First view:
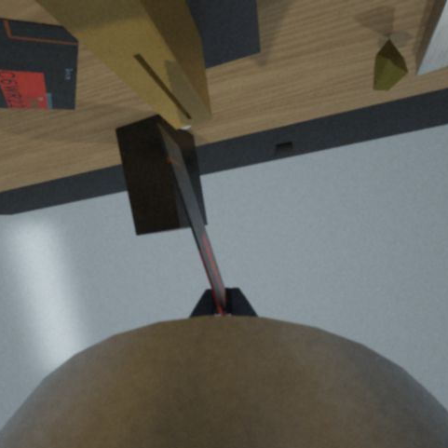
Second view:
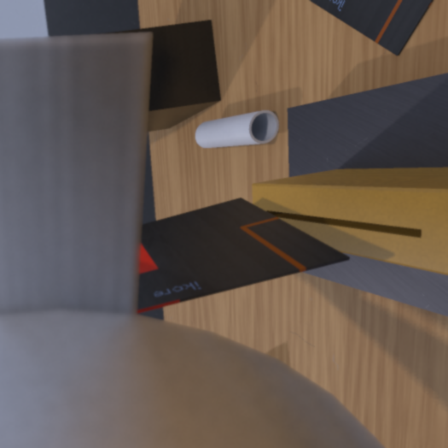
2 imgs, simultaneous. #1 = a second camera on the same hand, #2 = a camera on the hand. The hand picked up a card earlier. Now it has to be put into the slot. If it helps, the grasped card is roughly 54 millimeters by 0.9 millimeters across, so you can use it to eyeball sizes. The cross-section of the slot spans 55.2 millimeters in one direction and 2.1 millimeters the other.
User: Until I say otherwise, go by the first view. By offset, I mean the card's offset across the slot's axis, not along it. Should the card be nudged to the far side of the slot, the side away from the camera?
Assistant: Yes

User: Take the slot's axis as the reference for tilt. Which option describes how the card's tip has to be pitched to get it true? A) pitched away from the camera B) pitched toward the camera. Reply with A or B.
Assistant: A

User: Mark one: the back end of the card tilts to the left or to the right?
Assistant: right

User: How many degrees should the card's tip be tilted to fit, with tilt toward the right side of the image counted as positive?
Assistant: 10°

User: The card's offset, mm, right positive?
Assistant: -3 mm

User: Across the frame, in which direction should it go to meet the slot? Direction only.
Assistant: right

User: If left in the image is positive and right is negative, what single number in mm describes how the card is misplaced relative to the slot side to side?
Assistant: +3 mm
